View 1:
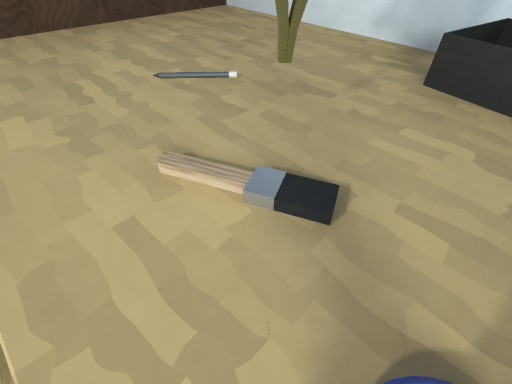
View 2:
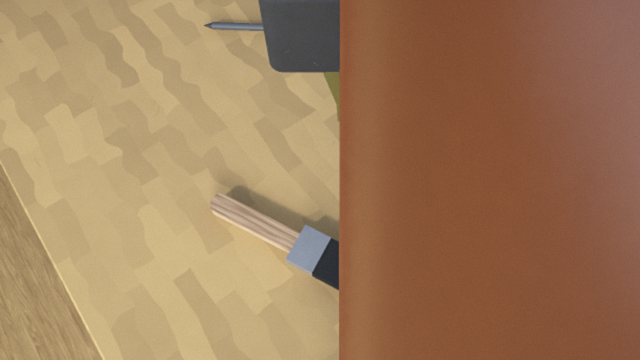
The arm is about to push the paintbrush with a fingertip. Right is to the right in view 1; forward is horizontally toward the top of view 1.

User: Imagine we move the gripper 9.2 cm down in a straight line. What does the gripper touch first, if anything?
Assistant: The table
